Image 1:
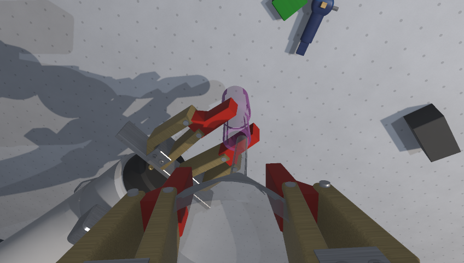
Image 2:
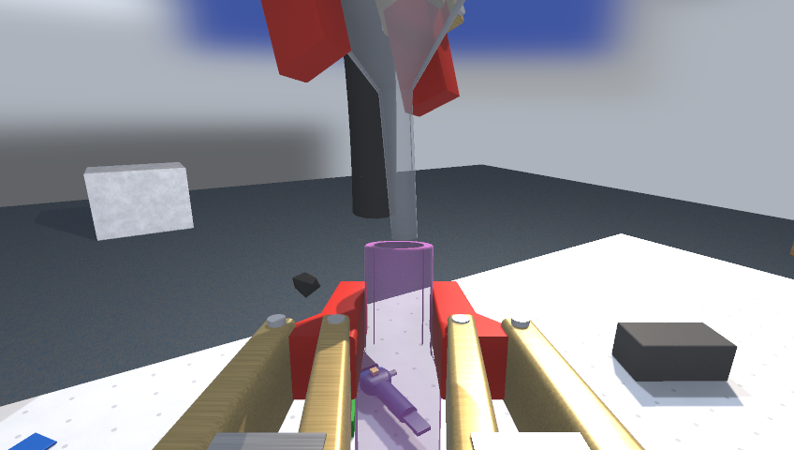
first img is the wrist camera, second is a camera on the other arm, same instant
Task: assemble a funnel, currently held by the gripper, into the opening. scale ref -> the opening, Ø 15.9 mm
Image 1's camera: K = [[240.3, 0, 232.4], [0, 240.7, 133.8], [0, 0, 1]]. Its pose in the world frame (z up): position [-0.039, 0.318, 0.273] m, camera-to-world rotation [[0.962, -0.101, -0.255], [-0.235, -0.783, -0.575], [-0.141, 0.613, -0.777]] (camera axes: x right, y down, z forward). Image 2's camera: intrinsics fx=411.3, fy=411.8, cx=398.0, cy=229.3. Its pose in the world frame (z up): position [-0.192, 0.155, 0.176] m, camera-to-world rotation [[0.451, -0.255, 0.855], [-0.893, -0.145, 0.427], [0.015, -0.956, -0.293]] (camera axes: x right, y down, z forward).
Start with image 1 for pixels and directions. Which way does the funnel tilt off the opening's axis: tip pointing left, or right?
right
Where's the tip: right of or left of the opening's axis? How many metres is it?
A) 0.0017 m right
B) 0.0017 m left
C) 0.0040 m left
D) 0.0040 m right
D
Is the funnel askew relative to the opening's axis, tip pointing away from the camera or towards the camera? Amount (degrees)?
1° away
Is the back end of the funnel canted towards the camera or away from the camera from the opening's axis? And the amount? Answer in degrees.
1° towards
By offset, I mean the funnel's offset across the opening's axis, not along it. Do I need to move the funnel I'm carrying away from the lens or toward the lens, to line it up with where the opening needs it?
I need to move it away from the lens.
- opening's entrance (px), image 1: [236, 139]
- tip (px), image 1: [242, 139]
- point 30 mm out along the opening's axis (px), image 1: [237, 164]
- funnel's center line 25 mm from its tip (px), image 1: [240, 159]
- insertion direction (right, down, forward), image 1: [-0.01, -0.51, 0.86]
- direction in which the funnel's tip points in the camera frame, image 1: [0.09, -0.49, 0.87]
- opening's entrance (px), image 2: [399, 244]
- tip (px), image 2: [404, 238]
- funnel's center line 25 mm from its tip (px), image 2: [399, 159]
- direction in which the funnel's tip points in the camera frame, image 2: [0.07, 0.98, 0.16]
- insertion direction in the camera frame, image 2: [-0.01, 1.00, 0.10]
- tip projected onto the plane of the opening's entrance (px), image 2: [404, 243]
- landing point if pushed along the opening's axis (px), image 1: [242, 138]
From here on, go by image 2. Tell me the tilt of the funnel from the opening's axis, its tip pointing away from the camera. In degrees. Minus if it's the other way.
4
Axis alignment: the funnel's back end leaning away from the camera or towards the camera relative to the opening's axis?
towards
